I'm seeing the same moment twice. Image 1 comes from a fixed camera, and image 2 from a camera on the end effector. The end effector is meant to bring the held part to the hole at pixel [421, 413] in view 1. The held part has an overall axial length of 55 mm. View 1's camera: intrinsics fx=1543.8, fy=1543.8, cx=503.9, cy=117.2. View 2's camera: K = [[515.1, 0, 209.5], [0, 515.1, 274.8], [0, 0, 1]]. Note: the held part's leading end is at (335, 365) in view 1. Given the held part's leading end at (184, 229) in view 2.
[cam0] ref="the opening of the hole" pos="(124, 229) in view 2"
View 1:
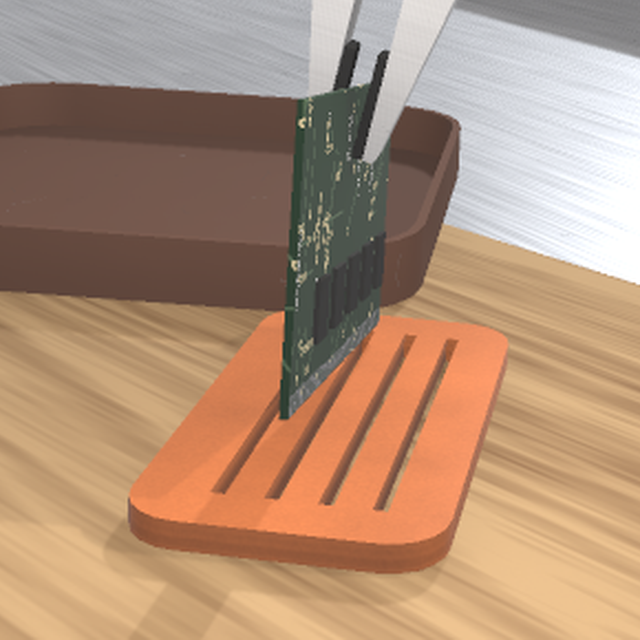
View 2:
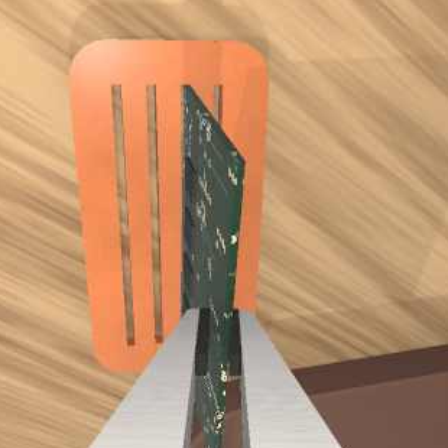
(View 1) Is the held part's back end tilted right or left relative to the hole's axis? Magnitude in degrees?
1.1° right
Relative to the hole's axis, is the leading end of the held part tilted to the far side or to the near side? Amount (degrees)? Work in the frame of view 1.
8.3° to the near side
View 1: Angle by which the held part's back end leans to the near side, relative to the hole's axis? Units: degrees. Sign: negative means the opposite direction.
-8.3
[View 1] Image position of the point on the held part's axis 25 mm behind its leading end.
(343, 240)
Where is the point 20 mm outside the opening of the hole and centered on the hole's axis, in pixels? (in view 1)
(426, 318)
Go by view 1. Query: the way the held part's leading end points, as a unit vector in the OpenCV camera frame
[-0.07, 0.99, 0.08]
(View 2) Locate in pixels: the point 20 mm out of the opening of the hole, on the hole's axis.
(128, 253)
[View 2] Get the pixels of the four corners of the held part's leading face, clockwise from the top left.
(183, 92), (189, 92), (184, 333), (179, 333)
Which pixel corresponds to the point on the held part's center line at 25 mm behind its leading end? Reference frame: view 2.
(199, 275)
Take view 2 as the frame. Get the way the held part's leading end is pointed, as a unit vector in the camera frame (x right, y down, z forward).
[-0.20, -0.54, 0.82]
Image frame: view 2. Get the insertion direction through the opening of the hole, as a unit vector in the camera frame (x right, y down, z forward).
[-0.20, -0.41, 0.89]
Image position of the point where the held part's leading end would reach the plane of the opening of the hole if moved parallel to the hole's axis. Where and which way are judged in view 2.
(179, 220)
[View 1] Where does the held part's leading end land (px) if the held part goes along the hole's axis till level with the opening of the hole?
(333, 409)
